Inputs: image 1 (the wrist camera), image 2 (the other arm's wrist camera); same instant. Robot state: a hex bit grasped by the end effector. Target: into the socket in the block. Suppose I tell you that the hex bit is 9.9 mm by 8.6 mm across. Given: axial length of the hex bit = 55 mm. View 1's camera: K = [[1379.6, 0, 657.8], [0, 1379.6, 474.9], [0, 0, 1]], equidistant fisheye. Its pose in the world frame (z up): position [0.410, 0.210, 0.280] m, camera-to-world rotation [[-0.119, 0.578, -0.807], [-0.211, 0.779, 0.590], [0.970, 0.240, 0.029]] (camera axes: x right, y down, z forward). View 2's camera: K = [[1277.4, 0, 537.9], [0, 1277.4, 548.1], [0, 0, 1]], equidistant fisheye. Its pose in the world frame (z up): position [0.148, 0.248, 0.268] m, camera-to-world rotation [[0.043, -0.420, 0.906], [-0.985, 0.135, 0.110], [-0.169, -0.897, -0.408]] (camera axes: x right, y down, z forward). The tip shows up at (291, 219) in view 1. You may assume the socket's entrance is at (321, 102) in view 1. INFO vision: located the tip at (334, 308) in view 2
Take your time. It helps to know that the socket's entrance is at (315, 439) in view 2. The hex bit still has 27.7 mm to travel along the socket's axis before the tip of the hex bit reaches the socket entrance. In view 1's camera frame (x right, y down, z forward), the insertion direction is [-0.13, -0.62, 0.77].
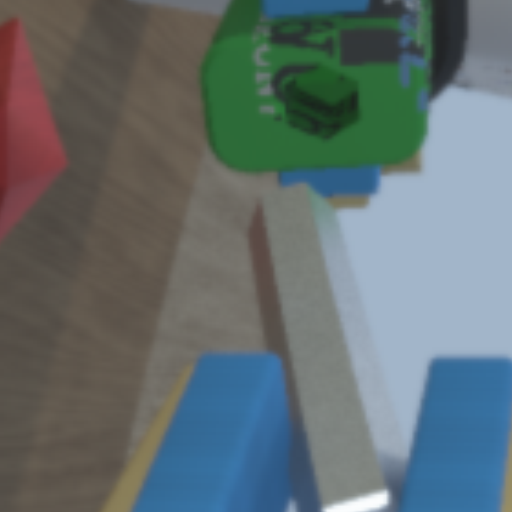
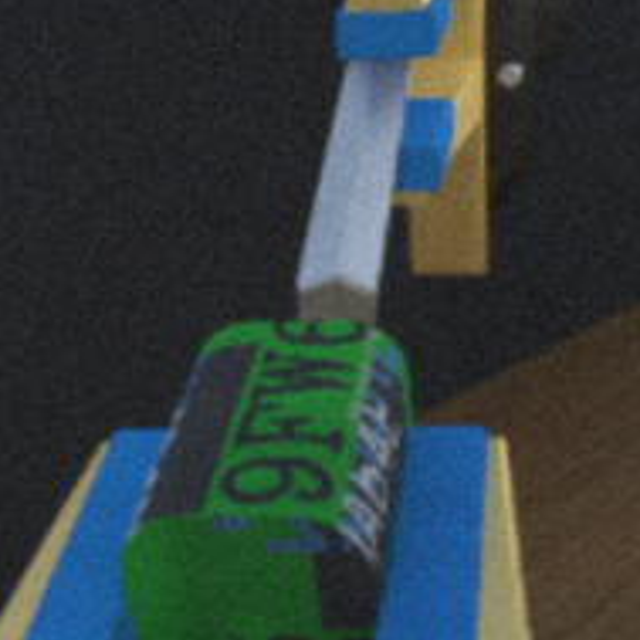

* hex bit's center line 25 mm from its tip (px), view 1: (318, 340)

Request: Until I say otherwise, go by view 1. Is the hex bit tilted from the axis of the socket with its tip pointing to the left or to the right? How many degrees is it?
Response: 11° left
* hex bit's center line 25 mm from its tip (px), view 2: (357, 182)

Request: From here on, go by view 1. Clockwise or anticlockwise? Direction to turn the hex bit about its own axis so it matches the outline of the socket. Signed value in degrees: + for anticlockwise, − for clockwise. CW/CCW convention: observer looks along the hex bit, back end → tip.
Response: 23
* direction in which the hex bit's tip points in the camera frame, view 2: [0.00, 0.77, -0.64]
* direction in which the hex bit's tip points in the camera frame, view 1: [-0.32, -0.60, 0.73]

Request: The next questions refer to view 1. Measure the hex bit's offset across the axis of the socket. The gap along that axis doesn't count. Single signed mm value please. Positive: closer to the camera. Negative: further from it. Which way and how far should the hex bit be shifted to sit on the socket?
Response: 2.2

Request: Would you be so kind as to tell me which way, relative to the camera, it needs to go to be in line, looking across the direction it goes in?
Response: Toward the camera
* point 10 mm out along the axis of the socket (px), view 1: (314, 135)
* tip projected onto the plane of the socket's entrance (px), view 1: (313, 117)
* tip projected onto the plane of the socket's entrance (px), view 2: (295, 450)

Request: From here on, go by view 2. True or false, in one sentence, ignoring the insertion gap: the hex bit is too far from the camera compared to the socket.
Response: True, it is too far from the camera.

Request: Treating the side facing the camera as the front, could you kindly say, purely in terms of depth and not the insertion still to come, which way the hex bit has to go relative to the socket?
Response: Toward the front
